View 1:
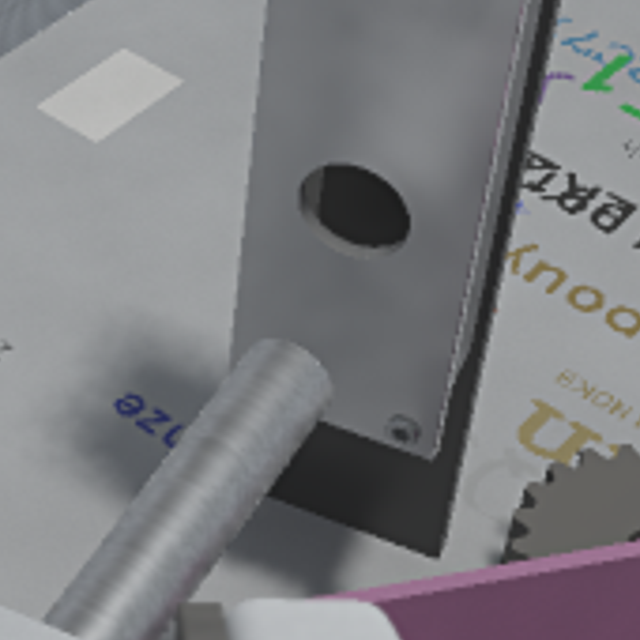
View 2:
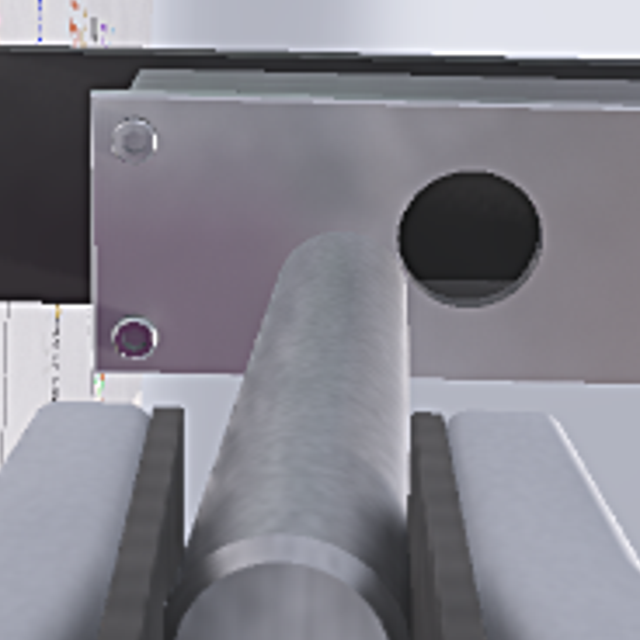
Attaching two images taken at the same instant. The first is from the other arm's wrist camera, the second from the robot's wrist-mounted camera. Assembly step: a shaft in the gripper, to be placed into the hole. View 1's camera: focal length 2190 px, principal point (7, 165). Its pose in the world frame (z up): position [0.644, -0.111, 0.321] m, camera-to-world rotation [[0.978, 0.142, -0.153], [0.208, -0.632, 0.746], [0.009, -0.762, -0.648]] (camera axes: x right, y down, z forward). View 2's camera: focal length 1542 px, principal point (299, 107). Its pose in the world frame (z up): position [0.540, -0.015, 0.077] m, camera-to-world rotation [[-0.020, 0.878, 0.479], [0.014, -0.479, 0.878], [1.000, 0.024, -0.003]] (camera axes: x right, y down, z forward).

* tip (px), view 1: (293, 371)
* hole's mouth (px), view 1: (353, 211)
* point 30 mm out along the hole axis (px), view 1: (281, 334)
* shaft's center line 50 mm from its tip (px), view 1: (122, 602)
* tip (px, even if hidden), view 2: (341, 293)
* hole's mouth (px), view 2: (470, 240)
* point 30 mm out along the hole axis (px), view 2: (498, 330)
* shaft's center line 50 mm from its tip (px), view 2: (317, 446)
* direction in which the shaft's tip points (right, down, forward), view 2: [0.07, -0.12, 0.99]
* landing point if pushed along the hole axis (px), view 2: (338, 235)
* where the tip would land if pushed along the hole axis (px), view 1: (340, 288)

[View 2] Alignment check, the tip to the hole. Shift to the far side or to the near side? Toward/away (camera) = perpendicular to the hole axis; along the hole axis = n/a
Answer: far side

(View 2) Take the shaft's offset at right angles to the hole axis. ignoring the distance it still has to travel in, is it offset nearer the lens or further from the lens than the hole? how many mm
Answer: nearer the lens, 3.6 mm

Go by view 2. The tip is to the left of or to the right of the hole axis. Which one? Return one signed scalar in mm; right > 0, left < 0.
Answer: -15.9

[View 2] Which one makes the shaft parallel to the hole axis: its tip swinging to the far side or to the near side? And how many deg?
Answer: near side, 7°

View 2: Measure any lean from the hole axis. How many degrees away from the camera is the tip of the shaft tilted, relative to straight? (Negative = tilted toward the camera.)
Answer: 7°
